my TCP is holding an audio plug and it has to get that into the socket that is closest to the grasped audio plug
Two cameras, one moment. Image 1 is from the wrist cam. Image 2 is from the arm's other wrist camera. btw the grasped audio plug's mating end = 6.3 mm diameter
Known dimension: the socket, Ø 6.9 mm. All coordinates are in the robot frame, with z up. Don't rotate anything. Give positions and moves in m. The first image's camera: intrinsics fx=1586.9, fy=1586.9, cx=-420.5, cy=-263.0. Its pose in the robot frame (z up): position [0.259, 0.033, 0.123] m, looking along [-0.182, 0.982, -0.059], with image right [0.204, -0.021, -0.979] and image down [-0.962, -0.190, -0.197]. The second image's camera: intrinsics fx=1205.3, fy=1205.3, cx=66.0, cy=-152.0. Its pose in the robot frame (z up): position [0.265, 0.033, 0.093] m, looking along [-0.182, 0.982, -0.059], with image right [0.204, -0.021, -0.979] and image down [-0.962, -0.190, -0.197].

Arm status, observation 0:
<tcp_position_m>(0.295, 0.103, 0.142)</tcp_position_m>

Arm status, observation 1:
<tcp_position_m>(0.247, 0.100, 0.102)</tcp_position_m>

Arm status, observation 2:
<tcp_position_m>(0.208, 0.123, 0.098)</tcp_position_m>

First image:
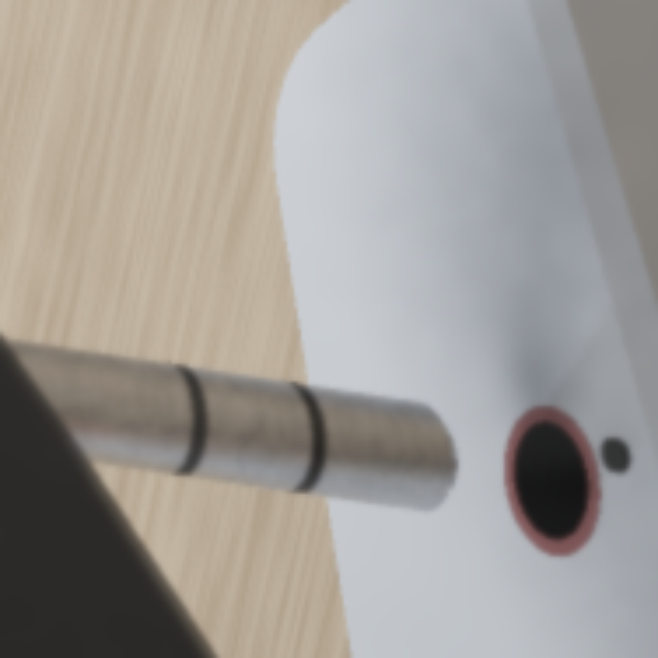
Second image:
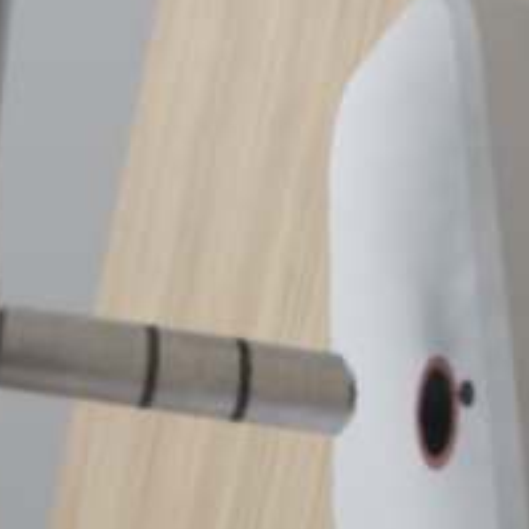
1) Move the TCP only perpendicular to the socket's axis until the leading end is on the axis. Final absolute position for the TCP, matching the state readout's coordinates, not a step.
(0.208, 0.123, 0.098)
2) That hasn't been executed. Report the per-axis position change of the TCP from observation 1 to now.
(-0.039, 0.023, -0.004)
